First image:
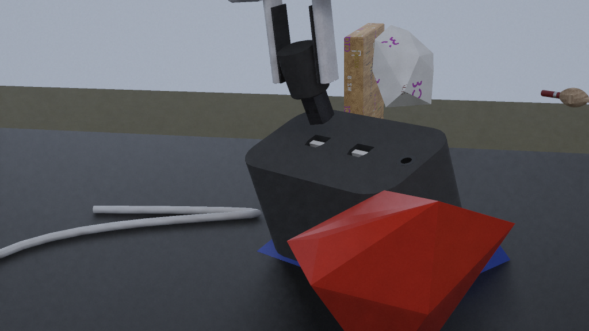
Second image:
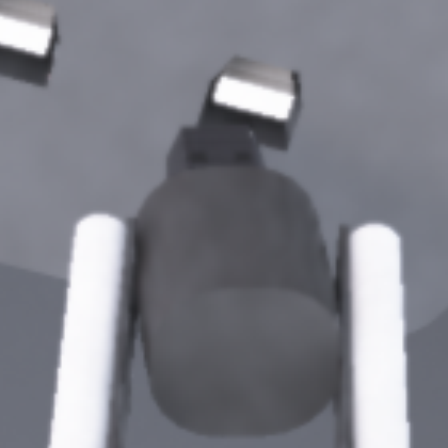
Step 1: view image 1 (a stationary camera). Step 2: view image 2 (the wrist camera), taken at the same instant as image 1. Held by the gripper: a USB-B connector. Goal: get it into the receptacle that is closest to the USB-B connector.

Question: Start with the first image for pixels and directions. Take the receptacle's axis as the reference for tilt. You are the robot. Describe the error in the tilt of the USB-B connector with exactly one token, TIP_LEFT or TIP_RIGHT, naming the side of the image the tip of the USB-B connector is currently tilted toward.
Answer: TIP_RIGHT
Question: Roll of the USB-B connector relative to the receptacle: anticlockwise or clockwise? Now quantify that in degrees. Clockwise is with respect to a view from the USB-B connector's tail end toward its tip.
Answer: Anticlockwise, 15°
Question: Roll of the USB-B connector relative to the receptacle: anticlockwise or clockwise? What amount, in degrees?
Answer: Anticlockwise, 15°
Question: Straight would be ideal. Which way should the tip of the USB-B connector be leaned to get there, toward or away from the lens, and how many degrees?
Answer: Away from the lens, 4°
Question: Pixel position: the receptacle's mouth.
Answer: (316,141)
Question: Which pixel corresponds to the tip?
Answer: (321,120)
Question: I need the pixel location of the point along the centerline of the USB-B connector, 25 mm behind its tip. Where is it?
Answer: (299,59)
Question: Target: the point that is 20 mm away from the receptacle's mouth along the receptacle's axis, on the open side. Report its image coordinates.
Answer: (302,94)
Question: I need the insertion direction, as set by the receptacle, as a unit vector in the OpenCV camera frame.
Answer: [0.26, 0.84, 0.47]
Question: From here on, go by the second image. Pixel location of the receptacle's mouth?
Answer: (253,102)
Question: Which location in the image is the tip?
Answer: (214,163)
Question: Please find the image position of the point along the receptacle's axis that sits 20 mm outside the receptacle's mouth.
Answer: (255,213)
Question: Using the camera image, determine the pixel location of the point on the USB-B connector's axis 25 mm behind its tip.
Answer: (240,328)
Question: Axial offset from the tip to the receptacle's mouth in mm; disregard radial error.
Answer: 8.0 mm
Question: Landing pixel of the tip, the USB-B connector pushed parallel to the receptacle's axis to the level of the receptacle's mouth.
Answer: (215,121)
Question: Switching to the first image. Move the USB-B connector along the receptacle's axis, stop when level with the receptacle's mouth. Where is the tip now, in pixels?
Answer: (326,138)
